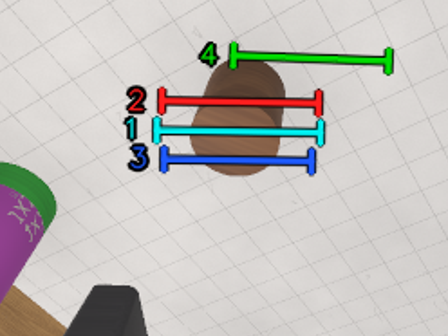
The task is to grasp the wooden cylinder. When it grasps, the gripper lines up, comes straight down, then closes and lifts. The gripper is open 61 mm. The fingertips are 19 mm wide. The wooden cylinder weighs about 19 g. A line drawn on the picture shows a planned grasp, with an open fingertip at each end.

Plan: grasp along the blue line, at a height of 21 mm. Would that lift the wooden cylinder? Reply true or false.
false
